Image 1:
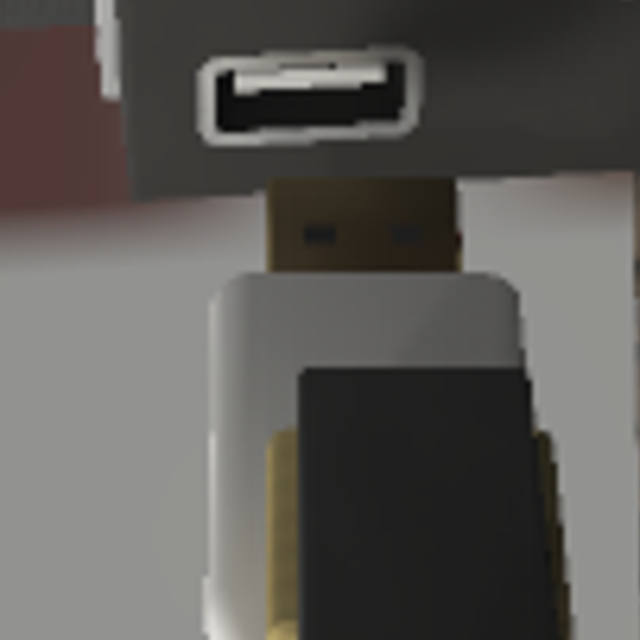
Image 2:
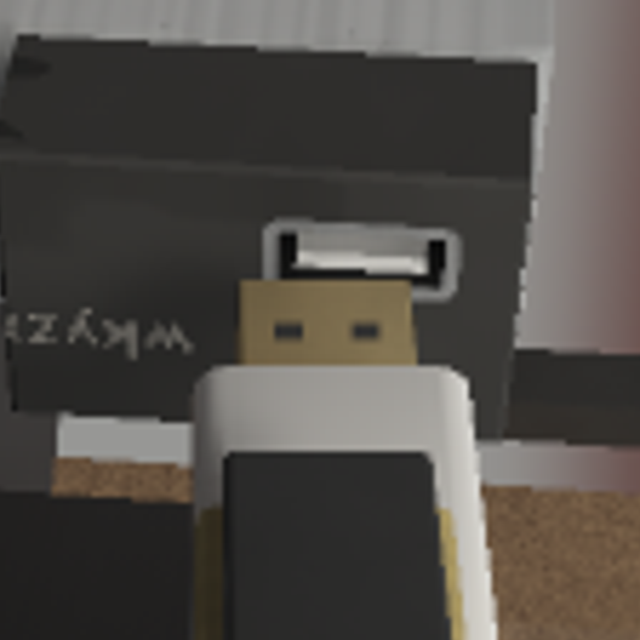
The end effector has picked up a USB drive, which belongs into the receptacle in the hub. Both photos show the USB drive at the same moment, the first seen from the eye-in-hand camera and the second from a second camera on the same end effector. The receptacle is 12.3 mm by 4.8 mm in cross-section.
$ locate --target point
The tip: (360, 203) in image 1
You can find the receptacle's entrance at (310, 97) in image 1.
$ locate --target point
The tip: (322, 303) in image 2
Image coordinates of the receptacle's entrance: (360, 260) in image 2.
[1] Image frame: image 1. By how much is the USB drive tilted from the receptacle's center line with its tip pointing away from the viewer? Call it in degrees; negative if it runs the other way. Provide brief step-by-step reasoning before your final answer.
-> Tip at (360, 203)
10 mm back along its center line: (364, 308)
If it were straight, that would be at (380, 302)
The difference has a component of 3.8 px away from the viewer
At about 12.76 px/mm, that's 3.8 / 12.76 = 0.3 mm
Its back end leans asin(0.3 / 10) = 2° that way, so its tip points toward the viewer
Answer: -2

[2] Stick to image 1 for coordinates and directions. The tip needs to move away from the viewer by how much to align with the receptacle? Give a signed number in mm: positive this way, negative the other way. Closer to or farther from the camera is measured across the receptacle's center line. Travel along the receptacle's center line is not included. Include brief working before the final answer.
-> Image 1: tip at (360, 203), receptacle at (310, 97)
Image 2: tip at (322, 303), receptacle at (360, 260)
Let g be the gap along the axis, d the offset away from image 1's camera, and s the offset to the right in image 1
s ≈ 1.9 mm
In image 1 it looks 7.2 mm out along the axis: 0.57 g + 0.82 d - 0.01 s = 7.2
In image 2 it looks 3.2 mm out along the axis: 0.65 g - 0.74 d + 0.14 s = 3.2
Solving: g = 8.1 mm, d = 3.2 mm
Answer: -3.2

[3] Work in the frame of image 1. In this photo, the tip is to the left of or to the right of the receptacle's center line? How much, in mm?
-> 1.9 mm right

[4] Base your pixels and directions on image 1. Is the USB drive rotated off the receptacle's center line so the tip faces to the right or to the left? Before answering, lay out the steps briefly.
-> Tip at (360, 203)
10 mm back along its center line: (364, 308)
If it were straight, that would be at (380, 302)
The difference has a component of 17.0 px to the left
At about 16.48 px/mm, that's 17.0 / 16.48 = 1.0 mm
Its back end leans asin(1.0 / 10) = 6° that way, so its tip points to the right
Answer: Right
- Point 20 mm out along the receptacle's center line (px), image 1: (346, 288)
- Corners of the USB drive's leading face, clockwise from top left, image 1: (266, 175), (457, 175), (453, 231), (266, 231)
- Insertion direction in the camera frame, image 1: [-0.10, -0.69, 0.72]
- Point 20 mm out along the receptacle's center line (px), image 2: (345, 454)
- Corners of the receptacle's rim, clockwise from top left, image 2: (277, 230), (447, 240), (442, 290), (276, 280)
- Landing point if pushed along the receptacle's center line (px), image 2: (329, 229)
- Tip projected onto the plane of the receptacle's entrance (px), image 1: (346, 130)

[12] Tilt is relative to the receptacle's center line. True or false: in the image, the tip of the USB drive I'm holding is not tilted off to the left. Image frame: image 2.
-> False

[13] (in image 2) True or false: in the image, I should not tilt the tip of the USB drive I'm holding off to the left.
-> True
